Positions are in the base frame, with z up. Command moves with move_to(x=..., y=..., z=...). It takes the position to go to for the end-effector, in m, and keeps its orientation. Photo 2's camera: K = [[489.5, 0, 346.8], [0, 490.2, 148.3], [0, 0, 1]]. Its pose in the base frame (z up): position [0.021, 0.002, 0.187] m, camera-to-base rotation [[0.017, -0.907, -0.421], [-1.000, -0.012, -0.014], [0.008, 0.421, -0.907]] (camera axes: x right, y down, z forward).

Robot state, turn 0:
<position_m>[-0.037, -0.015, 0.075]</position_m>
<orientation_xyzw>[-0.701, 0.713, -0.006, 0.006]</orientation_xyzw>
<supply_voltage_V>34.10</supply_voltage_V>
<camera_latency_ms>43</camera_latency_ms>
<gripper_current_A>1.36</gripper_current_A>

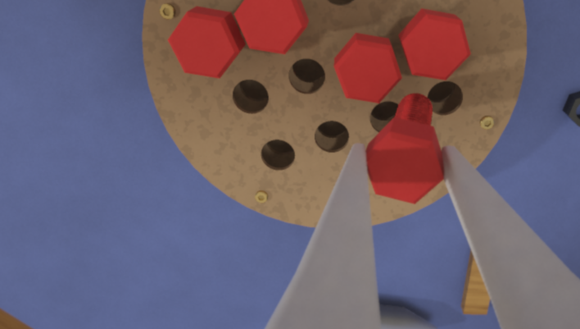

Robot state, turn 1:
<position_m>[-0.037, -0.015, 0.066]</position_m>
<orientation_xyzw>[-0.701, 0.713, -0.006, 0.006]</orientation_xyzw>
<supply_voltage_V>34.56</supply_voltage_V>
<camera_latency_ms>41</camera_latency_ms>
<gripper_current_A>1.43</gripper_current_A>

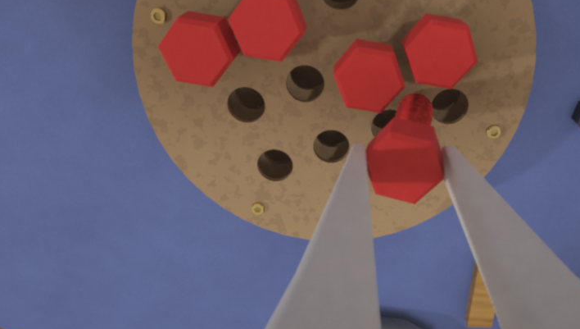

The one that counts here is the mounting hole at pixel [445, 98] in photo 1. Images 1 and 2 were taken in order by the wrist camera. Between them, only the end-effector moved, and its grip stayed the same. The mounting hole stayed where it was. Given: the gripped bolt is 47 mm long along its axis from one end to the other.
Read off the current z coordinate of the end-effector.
0.066 m
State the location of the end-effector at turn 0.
[-0.037, -0.015, 0.075]
